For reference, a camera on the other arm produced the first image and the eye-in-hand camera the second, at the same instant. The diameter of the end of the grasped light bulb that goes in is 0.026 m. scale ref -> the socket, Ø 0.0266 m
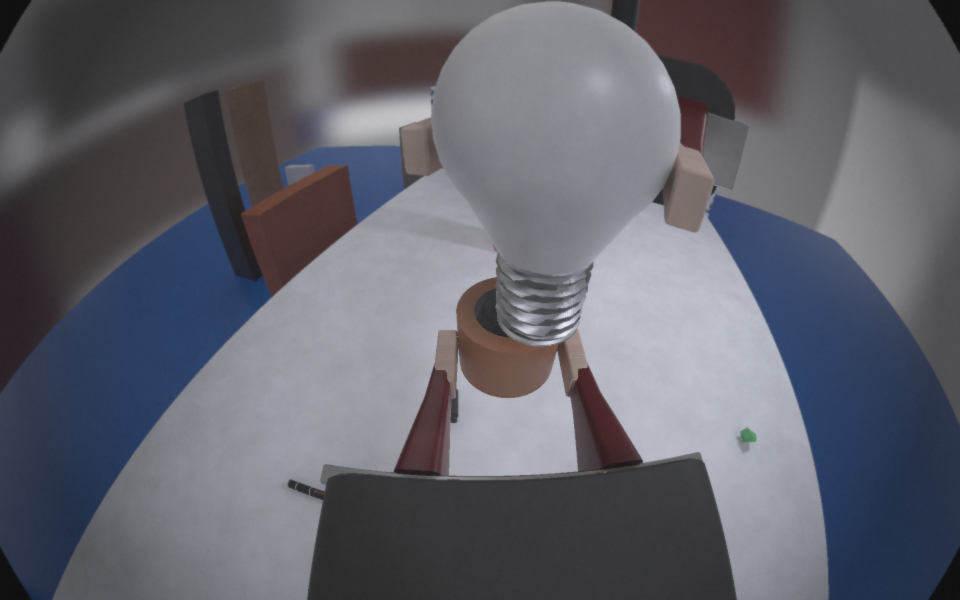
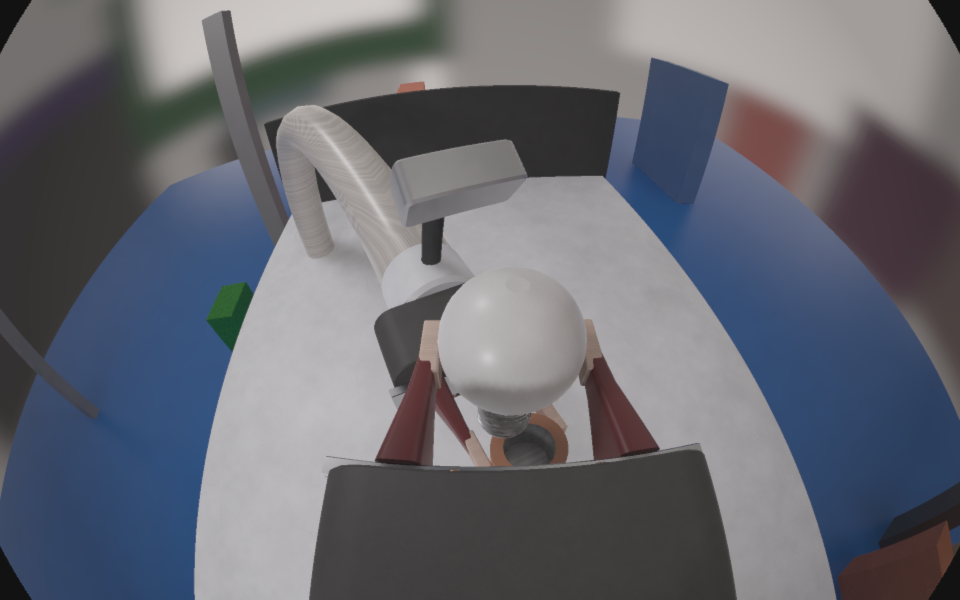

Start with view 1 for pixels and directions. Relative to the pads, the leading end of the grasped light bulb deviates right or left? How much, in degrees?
0°
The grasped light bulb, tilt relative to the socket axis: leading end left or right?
right
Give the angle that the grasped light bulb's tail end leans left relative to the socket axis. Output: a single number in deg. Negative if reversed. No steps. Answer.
2
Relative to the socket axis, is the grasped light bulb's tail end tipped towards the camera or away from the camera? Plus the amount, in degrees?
0°
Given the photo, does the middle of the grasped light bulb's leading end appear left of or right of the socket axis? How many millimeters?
9 mm right
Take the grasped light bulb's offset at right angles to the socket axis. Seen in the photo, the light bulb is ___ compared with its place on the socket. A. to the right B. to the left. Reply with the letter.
A
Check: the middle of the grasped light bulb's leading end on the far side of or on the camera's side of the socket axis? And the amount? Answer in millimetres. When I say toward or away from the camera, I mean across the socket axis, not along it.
15 mm to the camera's side
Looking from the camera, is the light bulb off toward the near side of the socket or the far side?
Near side
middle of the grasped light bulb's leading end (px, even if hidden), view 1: (537, 316)
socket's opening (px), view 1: (510, 310)
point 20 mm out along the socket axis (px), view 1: (514, 265)
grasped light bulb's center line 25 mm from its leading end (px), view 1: (546, 246)
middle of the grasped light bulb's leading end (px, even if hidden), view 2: (503, 415)
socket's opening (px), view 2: (529, 446)
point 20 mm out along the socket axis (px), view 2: (533, 430)
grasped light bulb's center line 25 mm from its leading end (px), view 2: (506, 389)
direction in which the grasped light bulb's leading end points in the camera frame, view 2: [0.00, 0.73, 0.69]
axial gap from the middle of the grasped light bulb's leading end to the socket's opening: 13 mm
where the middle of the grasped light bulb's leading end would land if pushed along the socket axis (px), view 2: (503, 426)
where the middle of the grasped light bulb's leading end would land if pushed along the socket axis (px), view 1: (533, 344)
